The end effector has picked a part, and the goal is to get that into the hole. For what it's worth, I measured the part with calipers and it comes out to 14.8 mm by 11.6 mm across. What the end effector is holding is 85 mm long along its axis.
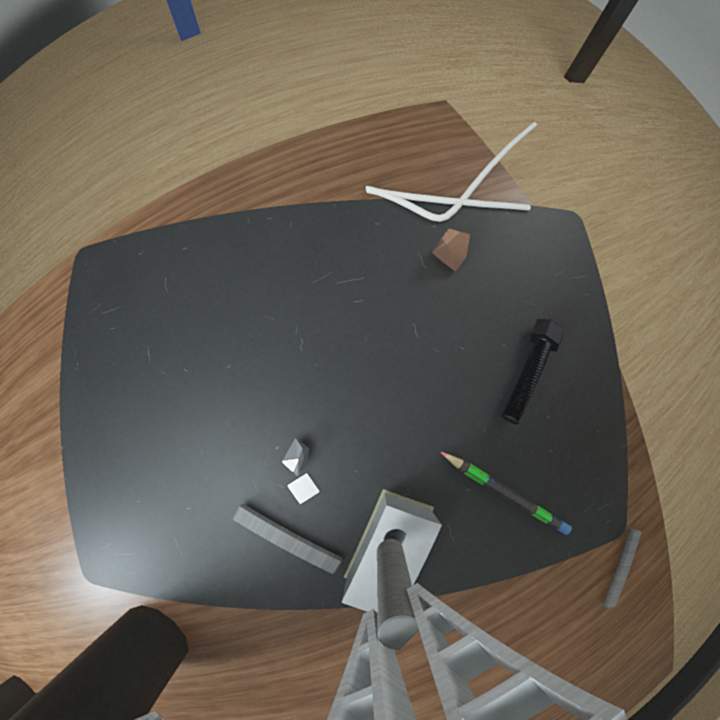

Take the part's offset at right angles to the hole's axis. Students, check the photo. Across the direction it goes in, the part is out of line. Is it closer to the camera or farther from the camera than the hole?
Closer

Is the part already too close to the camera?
Yes

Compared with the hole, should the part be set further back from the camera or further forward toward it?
Further back

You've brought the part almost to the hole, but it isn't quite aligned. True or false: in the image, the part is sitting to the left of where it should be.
True

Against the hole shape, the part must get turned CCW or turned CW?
CCW
